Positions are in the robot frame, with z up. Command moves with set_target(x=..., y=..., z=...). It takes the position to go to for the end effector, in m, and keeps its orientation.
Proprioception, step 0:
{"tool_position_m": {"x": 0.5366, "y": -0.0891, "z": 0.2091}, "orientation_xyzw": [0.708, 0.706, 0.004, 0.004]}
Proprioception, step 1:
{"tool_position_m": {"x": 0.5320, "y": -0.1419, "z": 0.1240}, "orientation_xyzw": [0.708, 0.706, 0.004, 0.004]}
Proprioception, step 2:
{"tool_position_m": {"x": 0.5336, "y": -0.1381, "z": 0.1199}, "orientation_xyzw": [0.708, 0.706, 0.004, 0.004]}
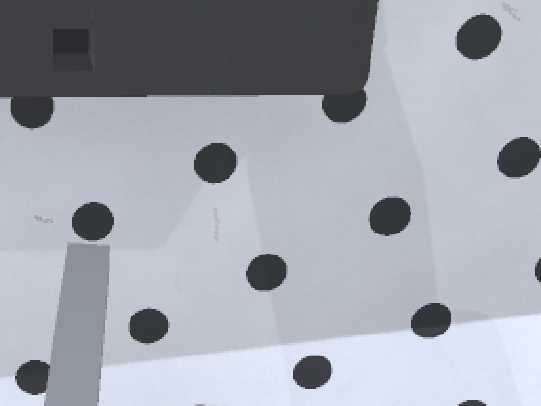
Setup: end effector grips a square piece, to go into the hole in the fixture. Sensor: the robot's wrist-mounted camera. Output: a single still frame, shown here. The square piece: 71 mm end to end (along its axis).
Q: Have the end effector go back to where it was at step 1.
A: set_target(x=0.5320, y=-0.1419, z=0.1240)
